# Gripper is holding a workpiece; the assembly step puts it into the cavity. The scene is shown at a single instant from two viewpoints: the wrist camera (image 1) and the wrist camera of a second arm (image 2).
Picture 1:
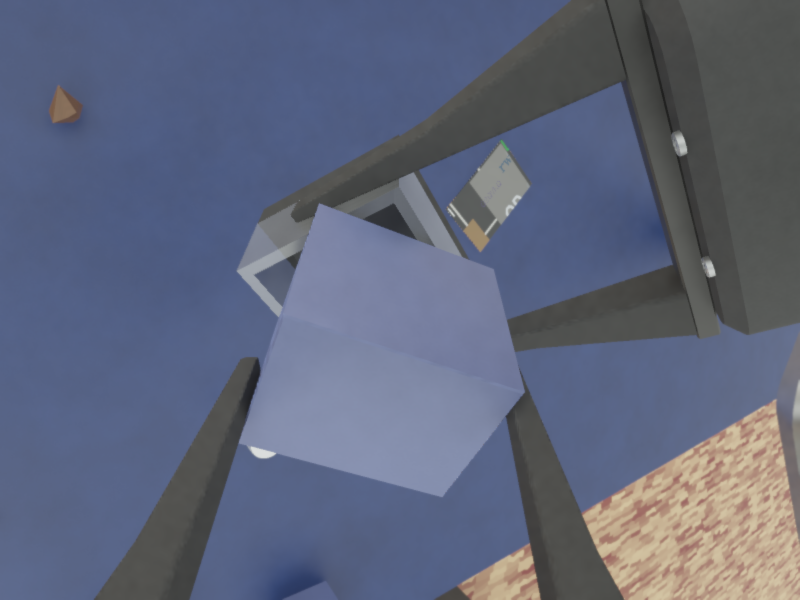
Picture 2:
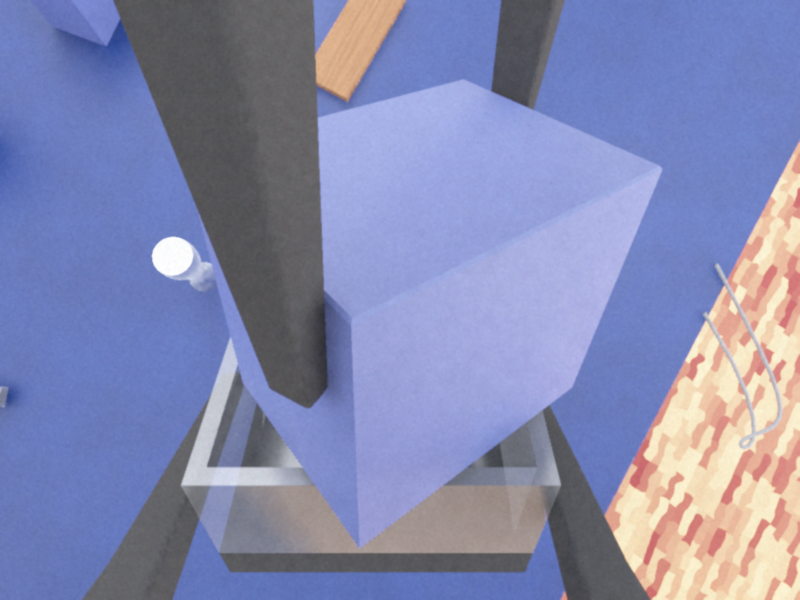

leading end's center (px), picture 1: (382,292)
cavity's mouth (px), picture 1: (374,312)
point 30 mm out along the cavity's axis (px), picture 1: (370,390)
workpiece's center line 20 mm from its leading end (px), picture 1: (379,338)
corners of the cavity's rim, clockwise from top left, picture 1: (253,274), (394,203), (483,346), (360,395)
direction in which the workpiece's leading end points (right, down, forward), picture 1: [0.01, -0.58, 0.82]
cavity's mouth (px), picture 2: (376,366)
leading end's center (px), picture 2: (408,386)
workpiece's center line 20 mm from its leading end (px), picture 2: (415,307)
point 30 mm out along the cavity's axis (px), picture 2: (370,241)
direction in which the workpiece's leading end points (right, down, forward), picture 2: [-0.04, 0.74, 0.67]
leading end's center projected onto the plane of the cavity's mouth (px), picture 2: (408,392)
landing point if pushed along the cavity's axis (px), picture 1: (383,288)
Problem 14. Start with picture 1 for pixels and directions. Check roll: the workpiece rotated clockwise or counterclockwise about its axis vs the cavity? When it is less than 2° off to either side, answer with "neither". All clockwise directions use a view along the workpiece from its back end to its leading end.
counterclockwise
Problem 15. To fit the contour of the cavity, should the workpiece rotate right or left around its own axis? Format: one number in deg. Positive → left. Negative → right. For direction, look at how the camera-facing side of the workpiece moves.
-38
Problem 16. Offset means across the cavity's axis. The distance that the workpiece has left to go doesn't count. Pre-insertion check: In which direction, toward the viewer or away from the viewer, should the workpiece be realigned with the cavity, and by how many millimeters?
Away from the viewer, 8.8 mm
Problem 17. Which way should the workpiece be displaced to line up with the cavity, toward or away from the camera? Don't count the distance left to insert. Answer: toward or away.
away
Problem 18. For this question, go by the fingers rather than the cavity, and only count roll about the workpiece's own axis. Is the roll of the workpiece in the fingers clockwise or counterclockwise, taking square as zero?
clockwise
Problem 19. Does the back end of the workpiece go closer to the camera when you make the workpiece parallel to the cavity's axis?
no
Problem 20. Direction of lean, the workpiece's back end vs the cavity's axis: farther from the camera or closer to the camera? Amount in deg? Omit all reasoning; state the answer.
2° closer
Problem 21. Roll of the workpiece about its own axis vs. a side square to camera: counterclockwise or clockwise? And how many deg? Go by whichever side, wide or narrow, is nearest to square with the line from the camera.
18° clockwise
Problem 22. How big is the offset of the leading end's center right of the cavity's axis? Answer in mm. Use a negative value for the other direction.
2.0
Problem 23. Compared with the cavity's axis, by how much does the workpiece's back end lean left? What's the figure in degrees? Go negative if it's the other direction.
1
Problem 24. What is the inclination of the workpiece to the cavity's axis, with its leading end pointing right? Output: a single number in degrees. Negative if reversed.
1
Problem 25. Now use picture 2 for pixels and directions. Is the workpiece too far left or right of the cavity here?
right
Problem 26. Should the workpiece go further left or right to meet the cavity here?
left
